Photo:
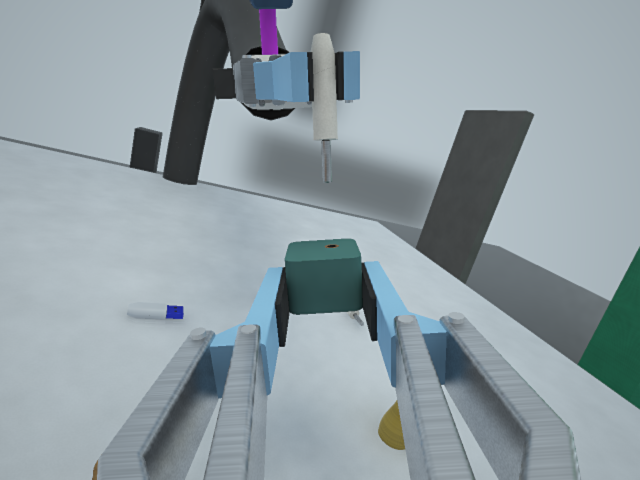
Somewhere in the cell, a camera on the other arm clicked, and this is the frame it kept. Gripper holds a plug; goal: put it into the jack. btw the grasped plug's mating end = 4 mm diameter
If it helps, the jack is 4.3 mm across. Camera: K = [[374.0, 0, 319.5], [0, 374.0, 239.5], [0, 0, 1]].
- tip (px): (327, 182)
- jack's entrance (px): (331, 246)
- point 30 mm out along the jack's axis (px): (328, 179)

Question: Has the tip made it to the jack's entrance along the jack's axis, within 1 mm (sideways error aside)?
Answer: no
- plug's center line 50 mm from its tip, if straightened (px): (320, 56)
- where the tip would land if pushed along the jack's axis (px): (331, 247)

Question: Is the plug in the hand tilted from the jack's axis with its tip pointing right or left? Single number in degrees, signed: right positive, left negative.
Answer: -0.9

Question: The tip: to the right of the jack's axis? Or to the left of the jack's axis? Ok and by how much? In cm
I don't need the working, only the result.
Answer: left, 0.03 cm

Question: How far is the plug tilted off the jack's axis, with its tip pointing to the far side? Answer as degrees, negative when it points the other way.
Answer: -3.7

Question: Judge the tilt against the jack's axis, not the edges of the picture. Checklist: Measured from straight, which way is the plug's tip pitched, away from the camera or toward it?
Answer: The tip is pitched 3.7° toward the camera.
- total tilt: 3.8 deg
